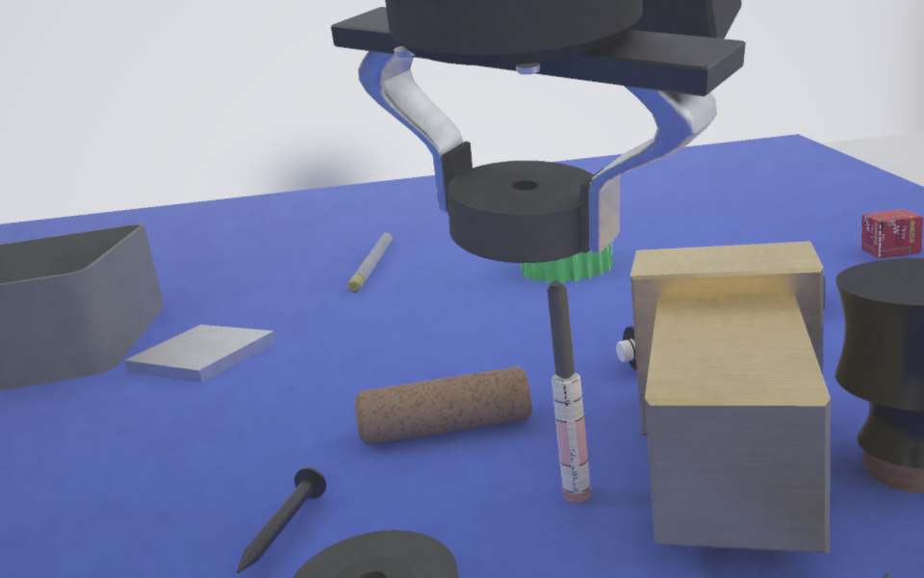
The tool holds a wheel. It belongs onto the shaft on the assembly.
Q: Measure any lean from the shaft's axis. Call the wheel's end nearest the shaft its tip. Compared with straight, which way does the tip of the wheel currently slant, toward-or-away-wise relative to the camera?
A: Away from the camera
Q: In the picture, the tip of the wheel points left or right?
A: left
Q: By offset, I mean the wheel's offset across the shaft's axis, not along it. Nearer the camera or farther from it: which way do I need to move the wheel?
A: Nearer the camera.
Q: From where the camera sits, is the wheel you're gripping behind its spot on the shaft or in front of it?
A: Behind
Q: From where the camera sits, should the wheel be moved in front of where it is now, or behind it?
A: in front
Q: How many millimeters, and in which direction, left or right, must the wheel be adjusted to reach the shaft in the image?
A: 7.2 mm, right
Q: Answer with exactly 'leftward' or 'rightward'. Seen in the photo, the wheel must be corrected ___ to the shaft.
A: rightward
